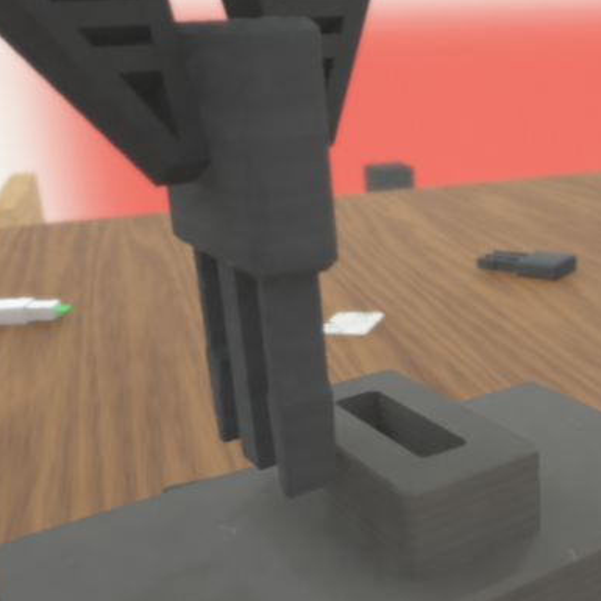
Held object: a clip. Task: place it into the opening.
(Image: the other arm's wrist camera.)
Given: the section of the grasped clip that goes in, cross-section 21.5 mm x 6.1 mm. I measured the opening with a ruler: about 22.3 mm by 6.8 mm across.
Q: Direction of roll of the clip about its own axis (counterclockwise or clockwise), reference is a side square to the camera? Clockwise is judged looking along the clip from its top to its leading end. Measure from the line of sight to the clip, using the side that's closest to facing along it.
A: counterclockwise
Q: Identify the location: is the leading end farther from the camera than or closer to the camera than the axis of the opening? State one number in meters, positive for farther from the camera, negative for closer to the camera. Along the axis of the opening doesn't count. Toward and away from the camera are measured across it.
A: -0.0087
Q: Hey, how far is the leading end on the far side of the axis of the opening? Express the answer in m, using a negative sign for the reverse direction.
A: -0.0087
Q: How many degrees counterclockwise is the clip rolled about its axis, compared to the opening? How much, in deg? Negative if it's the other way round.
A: +1
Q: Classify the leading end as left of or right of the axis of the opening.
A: left
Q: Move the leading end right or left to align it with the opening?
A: right
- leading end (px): (275, 458)
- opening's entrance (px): (397, 421)
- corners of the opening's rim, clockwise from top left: (331, 401), (375, 389), (470, 443), (422, 459)
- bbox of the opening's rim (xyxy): [331, 389, 470, 459]
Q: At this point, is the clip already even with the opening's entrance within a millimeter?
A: yes
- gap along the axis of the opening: 0.0007 m
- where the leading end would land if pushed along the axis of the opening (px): (276, 463)
